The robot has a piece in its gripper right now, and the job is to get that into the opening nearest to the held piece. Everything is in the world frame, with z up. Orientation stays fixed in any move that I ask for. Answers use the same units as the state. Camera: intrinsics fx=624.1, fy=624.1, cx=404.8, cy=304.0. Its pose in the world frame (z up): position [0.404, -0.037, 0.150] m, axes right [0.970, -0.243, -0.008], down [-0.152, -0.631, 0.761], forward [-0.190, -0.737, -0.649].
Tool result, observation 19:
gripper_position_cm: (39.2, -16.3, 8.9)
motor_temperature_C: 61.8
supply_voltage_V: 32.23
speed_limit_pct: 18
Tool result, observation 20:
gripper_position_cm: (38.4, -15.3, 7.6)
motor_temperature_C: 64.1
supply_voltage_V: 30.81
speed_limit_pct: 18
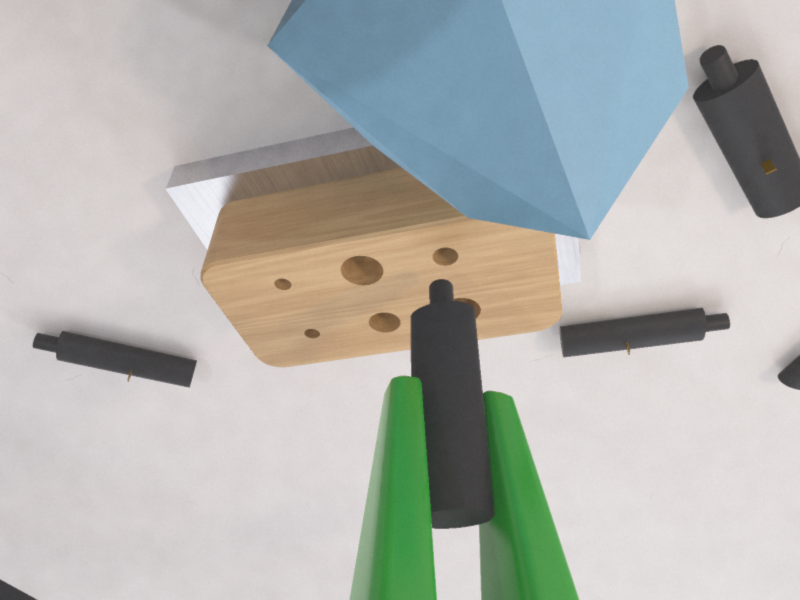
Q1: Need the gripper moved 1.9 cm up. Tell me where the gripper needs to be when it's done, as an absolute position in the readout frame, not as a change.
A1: (38.4, -15.3, 9.5)

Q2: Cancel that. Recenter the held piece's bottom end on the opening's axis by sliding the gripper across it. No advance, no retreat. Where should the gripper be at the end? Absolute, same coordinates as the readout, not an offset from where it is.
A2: (38.6, -15.1, 7.6)

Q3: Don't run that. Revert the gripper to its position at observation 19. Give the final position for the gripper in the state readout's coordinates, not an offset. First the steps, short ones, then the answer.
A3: Now at (38.4, -15.3, 7.6)
Move by (0.8, -1.0, 1.3)
x: 38.4 + 0.8 = 39.2
y: -15.3 - 1.0 = -16.3
z: 7.6 + 1.3 = 8.9
Final answer: (39.2, -16.3, 8.9)
